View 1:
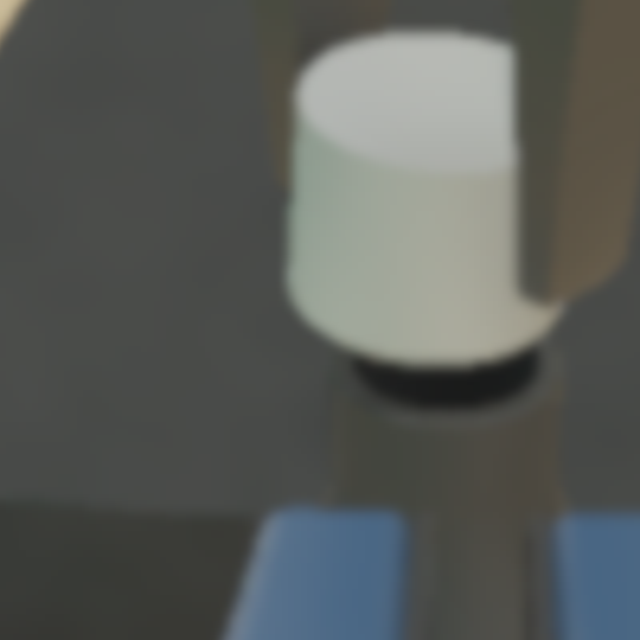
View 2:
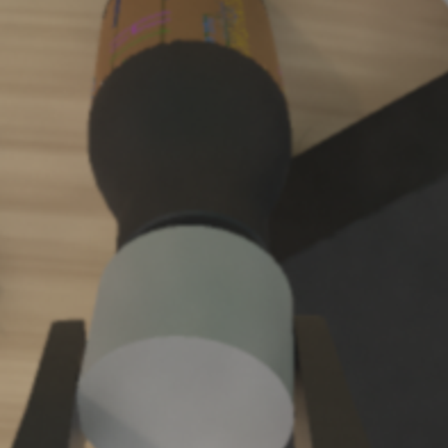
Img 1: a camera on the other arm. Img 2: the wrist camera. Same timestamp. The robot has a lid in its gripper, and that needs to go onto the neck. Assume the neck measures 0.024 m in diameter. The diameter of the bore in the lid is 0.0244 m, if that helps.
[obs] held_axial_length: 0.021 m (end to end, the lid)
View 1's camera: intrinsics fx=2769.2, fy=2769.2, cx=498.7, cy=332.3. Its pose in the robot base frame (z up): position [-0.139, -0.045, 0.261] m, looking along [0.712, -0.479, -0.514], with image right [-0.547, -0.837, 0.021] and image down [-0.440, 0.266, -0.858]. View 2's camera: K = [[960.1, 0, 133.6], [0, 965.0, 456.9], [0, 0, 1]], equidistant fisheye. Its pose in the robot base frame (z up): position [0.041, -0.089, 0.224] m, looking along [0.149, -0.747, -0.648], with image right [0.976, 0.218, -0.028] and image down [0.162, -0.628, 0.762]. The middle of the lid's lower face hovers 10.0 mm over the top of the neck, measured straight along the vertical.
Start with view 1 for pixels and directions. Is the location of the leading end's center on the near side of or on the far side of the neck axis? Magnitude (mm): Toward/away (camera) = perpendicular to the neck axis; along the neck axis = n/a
2.6 mm to the near side

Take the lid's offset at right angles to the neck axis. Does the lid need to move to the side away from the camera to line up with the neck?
Yes

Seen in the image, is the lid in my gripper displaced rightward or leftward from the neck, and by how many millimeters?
Leftward, 2.3 mm

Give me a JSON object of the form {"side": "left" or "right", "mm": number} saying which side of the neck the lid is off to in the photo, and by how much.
{"side": "left", "mm": 2.3}
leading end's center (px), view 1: x=425, y=287
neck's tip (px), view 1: x=446, y=359
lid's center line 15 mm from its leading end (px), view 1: x=435, y=158
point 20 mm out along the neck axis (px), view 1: x=449, y=188
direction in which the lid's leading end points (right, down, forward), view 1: [-0.08, 0.83, 0.55]
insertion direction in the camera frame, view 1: [-0.02, 0.86, 0.51]
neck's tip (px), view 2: x=194, y=277
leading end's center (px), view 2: x=194, y=303
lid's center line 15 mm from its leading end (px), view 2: x=187, y=380
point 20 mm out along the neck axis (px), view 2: x=196, y=371
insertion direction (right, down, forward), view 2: [0.03, -0.76, 0.65]
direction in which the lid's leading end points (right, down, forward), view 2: [0.11, -0.76, 0.64]
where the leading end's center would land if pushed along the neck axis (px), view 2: x=193, y=259
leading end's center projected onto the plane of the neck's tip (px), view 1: x=424, y=373

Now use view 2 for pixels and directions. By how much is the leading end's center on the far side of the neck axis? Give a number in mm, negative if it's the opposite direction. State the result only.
-3.5

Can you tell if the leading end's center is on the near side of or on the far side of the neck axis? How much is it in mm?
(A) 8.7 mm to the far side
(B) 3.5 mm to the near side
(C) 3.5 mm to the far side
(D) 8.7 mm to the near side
B
